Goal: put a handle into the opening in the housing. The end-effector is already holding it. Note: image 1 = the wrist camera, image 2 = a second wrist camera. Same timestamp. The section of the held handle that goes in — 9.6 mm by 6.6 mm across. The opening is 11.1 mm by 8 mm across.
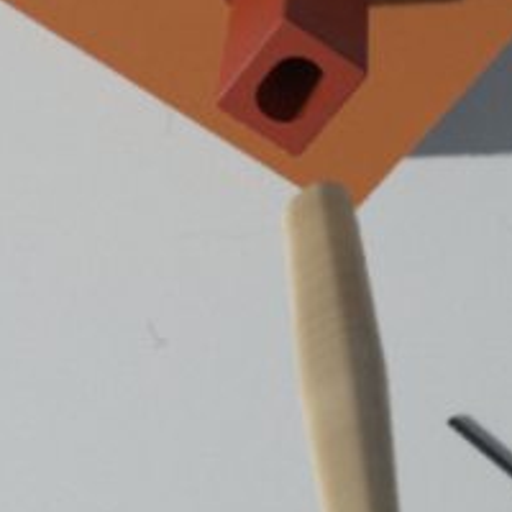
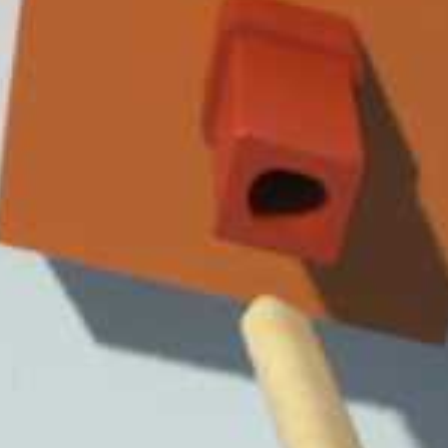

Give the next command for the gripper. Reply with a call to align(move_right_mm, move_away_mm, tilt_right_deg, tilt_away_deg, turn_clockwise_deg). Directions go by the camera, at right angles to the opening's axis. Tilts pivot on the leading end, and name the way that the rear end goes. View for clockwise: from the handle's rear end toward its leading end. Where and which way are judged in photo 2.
align(2.9, -5.5, -9, -3, -21)
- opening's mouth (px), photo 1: [290, 89]
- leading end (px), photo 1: [316, 197]
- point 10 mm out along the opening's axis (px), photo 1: [286, 126]
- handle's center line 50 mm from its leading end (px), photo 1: [347, 408]
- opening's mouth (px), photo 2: [288, 201]
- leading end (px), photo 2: [272, 314]
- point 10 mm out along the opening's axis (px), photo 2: [290, 234]
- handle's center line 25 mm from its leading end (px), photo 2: [312, 423]
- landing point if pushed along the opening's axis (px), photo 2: [269, 243]
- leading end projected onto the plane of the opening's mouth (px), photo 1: [321, 118]

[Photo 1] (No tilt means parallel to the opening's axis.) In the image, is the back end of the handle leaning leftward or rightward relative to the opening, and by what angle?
Rightward, 4.8°

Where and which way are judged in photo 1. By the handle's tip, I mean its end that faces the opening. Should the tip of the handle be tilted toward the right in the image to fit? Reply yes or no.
yes

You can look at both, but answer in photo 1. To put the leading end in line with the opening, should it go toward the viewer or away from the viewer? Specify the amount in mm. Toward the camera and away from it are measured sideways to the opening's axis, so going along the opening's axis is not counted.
toward, 4.1 mm

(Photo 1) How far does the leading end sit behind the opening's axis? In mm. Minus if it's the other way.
4.1

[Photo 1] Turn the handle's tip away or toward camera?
toward

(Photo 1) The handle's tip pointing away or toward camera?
away
